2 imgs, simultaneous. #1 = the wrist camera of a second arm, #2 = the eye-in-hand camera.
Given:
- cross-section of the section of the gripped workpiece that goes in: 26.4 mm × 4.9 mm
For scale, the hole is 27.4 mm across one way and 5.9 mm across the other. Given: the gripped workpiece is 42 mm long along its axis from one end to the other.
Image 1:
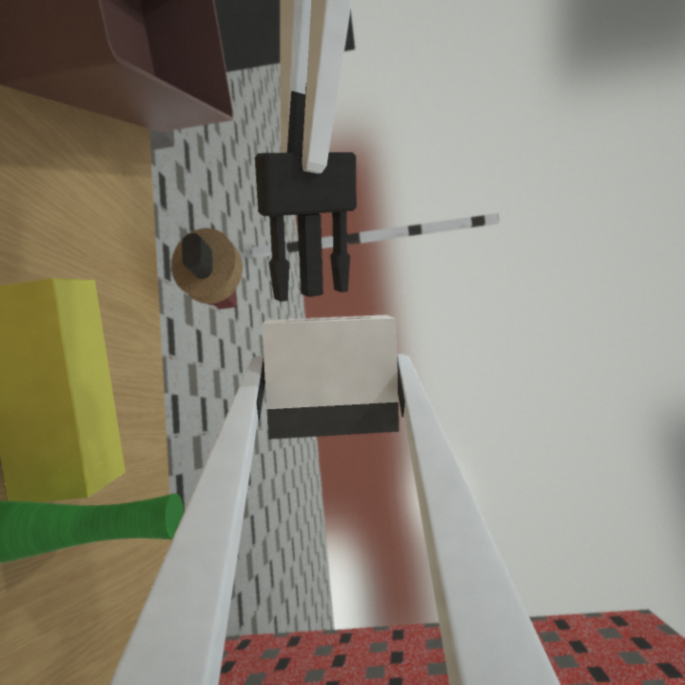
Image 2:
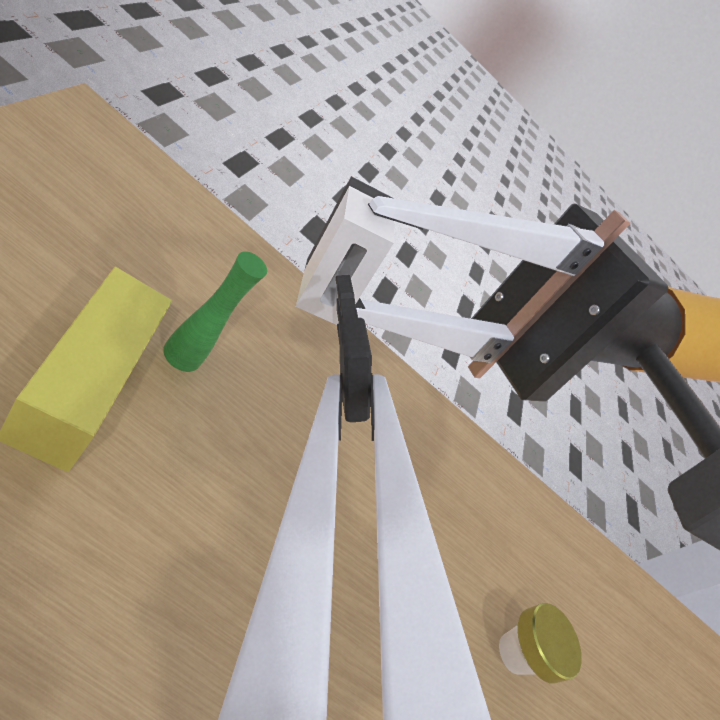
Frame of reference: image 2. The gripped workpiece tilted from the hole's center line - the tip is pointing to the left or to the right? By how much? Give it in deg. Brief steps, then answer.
Tip at (343, 302)
30 mm back along its center line: (353, 363)
If it were straight, that would be at (336, 357)
The difference has a component of 18.3 px to the right
At about 3.23 px/mm, that's 18.3 / 3.23 = 5.7 mm
Its back end leans asin(5.7 / 30) = 11° that way, so its tip points to the left
=> left, 11°
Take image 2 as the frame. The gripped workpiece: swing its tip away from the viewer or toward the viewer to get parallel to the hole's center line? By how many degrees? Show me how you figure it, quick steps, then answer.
Tip at (343, 302)
30 mm back along its center line: (353, 363)
If it were straight, that would be at (336, 357)
The difference has a component of 4.8 px away from the viewer
At about 2.47 px/mm, that's 4.8 / 2.47 = 1.9 mm
Its back end leans asin(1.9 / 30) = 4° that way, so its tip points toward the viewer
=> away, 4°
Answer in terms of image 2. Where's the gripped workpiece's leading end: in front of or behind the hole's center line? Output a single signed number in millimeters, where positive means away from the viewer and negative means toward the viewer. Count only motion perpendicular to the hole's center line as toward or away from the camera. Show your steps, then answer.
Image 2: tip at (343, 302), hole at (342, 276)
Image 1: tip at (311, 295), hole at (327, 319)
Let g be the gap along the axis, d the offset away from image 2's camera, and s the offset to the right in image 2
s ≈ 1.6 mm
In image 2 it looks 9.0 mm out along the axis: 0.53 g + 0.85 d - 0.01 s = 9.0
In image 1 it looks 7.7 mm out along the axis: 1.0 g - 0.02 d - 0.06 s = 7.7
Solving: g = 7.9 mm, d = 5.7 mm
=> 5.7
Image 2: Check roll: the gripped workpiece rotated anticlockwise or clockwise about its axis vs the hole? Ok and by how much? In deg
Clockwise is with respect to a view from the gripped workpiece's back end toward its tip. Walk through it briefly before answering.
Across its tip, its midline runs from (336, 303) to (350, 302)
Matched to the hole, that would run from (337, 300) to (349, 304)
So it's rolled about 27° anticlockwise
=> anticlockwise, 27°
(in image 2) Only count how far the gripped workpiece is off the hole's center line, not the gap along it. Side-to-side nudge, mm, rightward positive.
-1.6 mm
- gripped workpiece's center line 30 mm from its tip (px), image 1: (308, 194)
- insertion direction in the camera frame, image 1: [0.04, 0.99, 0.10]
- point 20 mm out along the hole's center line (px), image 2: (337, 308)
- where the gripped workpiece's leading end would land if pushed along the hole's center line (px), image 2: (345, 290)
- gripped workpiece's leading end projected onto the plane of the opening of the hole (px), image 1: (313, 320)
